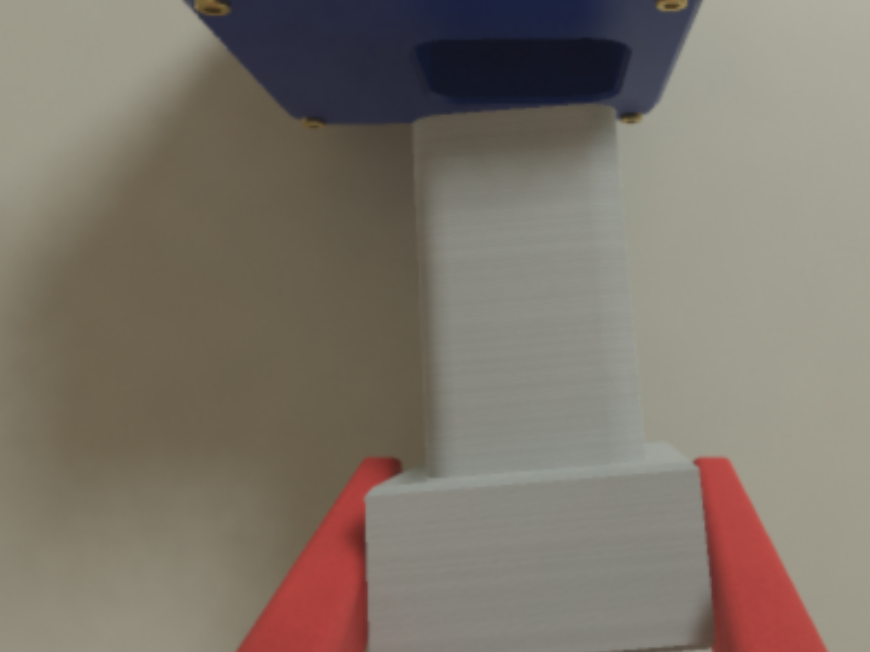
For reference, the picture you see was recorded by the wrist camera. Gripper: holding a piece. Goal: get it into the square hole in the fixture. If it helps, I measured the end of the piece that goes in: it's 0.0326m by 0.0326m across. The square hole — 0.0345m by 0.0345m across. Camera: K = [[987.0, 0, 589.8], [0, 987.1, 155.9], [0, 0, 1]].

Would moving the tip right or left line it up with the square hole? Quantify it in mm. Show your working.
Tip at (518, 134), square hole at (521, 74)
Gap along the axis ≈ 11.0 mm
Pushed straight in, it lands at (517, 73)
Its miss has a component of 3.9 px left
Scale that way ≈ 5.77 px/mm
Offset = 3.9 / 5.77 = 0.7 mm
So: 0.7 mm right
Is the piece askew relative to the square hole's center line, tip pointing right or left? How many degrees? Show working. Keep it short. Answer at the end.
Tip at (518, 134)
50 mm back along its center line: (538, 437)
If it were straight, that would be at (523, 438)
The difference has a component of 15.5 px right
At about 6.28 px/mm, that's 15.5 / 6.28 = 2.5 mm
Its back end leans asin(2.5 / 50) = 3° that way, so its tip points left
So: 3° left
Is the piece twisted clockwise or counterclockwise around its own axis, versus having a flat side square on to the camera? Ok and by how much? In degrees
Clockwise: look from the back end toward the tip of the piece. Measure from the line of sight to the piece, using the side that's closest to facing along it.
3° counterclockwise
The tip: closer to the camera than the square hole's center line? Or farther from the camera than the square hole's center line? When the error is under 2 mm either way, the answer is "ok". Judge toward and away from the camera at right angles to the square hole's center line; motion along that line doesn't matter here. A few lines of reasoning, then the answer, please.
Tip at (518, 134), square hole at (521, 74)
Gap along the axis ≈ 11.0 mm
Pushed straight in, it lands at (517, 73)
Its miss has a component of 1.3 px closer to the camera
Scale that way ≈ 1.77 px/mm
Offset = 1.3 / 1.77 = 0.7 mm
So: ok
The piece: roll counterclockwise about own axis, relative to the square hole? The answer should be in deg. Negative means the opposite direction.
3
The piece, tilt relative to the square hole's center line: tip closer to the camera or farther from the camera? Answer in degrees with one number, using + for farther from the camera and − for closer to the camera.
0
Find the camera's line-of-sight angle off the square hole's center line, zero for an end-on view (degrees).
72
